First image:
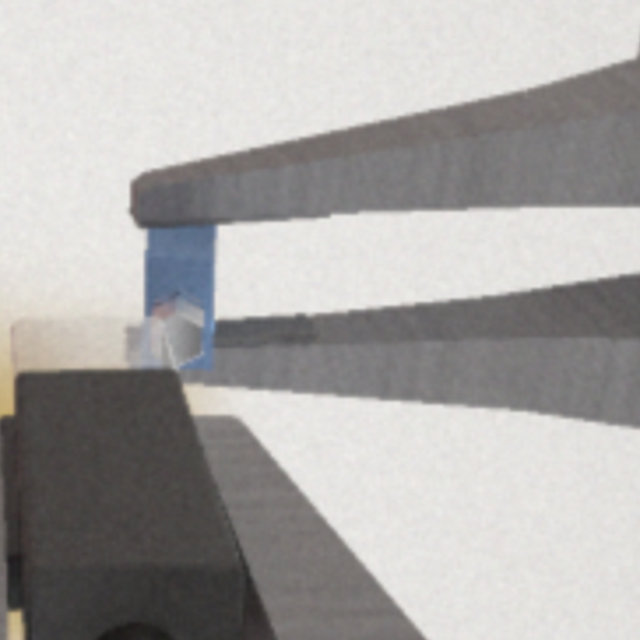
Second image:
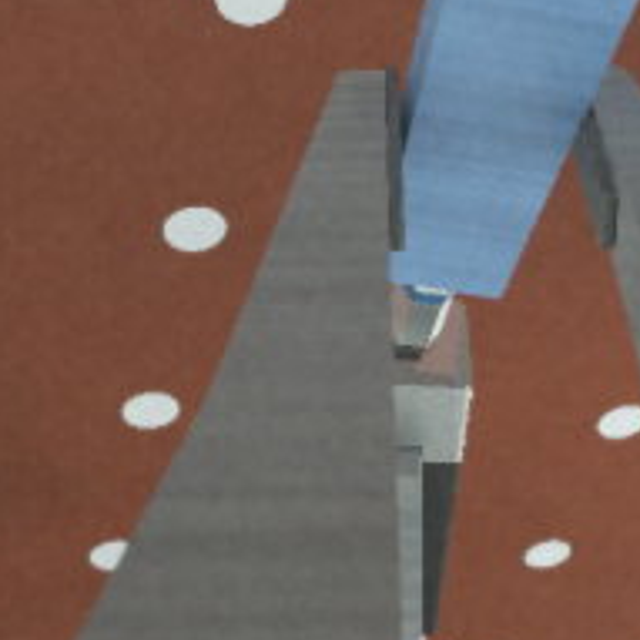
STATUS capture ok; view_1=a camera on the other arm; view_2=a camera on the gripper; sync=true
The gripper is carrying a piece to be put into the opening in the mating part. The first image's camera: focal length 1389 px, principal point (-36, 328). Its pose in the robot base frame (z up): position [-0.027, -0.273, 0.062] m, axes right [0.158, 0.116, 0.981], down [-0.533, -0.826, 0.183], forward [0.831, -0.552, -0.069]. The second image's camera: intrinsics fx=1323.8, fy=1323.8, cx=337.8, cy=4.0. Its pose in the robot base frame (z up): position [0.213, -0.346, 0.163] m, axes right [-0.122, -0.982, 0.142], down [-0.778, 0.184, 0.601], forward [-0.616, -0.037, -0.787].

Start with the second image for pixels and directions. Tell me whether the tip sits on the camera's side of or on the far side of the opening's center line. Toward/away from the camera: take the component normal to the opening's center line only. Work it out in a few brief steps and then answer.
The second image: tip at (411, 326), opening at (402, 339)
The first image: tip at (176, 339), opening at (86, 391)
Let g be the gap along the axis, d the offset away from the second image's camera, and s the offset to the right in the second image
s ≈ 0.9 mm
In the second image it looks 1.5 mm out along the axis: 0.73 g + 0.69 d = 1.5
In the first image it looks 10.4 mm across the axis (right is positive): -1.0 d - 0.06 s = 10.4
Solving: g = 11.9 mm, d = -10.5 mm
So: Camera's side
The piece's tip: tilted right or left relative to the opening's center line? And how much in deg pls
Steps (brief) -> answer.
Tip at (411, 326)
30 mm back along its center line: (480, 125)
If it were straight, that would be at (438, 90)
The difference has a component of 45.4 px right
At about 10.69 px/mm, that's 45.4 / 10.69 = 4.2 mm
Its rear end leans asin(4.2 / 30) = 8° that way, so its tip points left
So: Left, 8°
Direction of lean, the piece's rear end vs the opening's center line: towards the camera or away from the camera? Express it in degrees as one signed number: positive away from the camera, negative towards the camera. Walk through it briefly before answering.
Tip at (411, 326)
30 mm back along its center line: (480, 125)
If it were straight, that would be at (438, 90)
The difference has a component of 24.6 px towards the camera
At about 5.88 px/mm, that's 24.6 / 5.88 = 4.2 mm
Its rear end leans asin(4.2 / 30) = 8° that way, so its tip points away from the camera
So: -8
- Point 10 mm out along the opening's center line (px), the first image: (79, 350)
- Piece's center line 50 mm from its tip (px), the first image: (183, 245)
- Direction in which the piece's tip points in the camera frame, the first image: [-0.16, 0.26, -0.95]
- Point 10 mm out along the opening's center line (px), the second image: (409, 274)
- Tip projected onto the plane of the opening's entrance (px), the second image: (402, 406)
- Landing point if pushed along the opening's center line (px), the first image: (192, 386)
